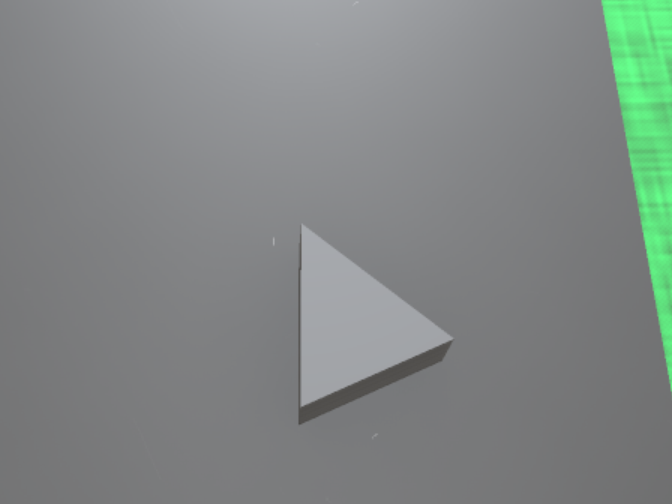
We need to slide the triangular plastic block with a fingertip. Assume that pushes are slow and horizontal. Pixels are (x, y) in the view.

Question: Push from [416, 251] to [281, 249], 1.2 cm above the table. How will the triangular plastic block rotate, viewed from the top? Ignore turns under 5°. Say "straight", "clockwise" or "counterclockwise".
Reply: counterclockwise
